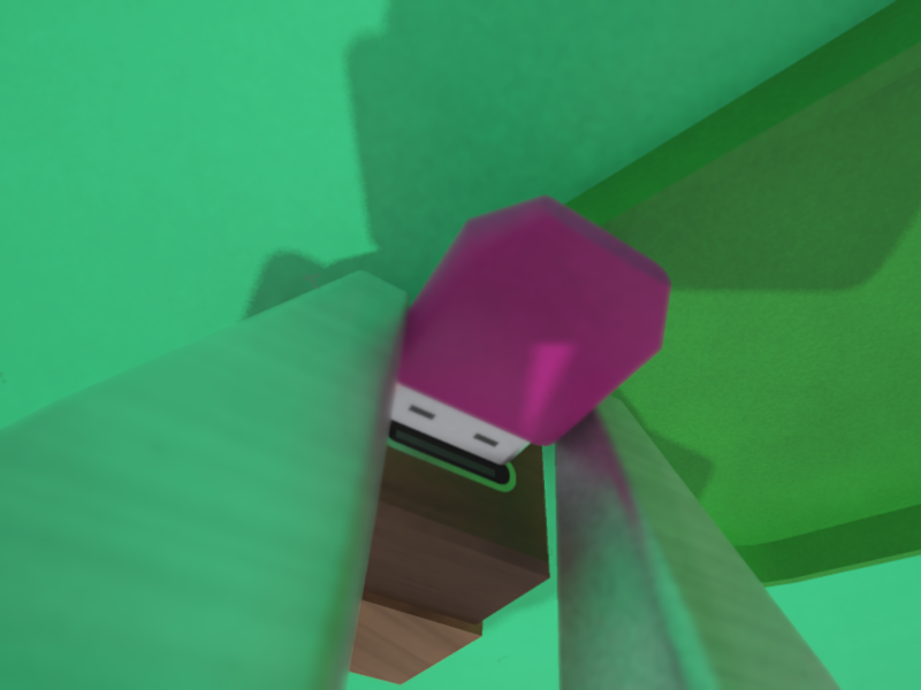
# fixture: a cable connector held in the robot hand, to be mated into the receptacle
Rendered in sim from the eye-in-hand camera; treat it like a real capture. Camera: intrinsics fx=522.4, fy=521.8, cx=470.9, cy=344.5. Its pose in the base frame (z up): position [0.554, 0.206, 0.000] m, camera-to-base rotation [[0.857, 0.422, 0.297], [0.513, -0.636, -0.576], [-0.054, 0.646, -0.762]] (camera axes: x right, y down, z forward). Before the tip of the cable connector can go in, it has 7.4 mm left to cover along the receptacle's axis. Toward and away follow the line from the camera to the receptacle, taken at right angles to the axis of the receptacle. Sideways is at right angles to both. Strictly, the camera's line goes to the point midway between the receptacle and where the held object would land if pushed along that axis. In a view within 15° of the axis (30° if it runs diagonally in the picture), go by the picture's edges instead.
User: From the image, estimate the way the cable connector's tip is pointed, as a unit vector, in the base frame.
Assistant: [0.00, -1.00, 0.00]

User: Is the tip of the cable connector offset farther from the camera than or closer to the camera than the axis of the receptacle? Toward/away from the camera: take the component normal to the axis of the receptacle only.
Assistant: closer

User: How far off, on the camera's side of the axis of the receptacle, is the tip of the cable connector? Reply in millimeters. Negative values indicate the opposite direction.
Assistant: 5

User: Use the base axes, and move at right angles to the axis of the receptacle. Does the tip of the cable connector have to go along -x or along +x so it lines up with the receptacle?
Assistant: +x

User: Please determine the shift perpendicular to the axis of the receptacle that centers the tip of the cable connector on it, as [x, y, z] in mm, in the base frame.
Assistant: [4.9, 0.0, -3.3]

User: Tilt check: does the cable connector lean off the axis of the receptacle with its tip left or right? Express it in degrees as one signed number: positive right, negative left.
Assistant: 0

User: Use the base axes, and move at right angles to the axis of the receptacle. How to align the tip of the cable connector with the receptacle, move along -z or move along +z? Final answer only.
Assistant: -z

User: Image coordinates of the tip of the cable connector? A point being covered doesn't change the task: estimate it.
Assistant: (442, 428)

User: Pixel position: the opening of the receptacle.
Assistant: (449, 451)

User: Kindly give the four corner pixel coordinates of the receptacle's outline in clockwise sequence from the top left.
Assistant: (388, 412), (509, 464), (509, 488), (382, 437)

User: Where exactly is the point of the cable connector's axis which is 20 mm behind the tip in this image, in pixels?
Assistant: (531, 328)

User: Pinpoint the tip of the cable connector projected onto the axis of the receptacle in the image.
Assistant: (476, 423)

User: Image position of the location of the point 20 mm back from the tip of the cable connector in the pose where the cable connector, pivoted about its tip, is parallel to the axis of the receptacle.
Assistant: (531, 328)

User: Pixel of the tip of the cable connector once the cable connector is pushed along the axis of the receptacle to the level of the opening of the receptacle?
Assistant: (417, 457)

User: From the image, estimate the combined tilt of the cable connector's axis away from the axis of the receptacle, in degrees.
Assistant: 0
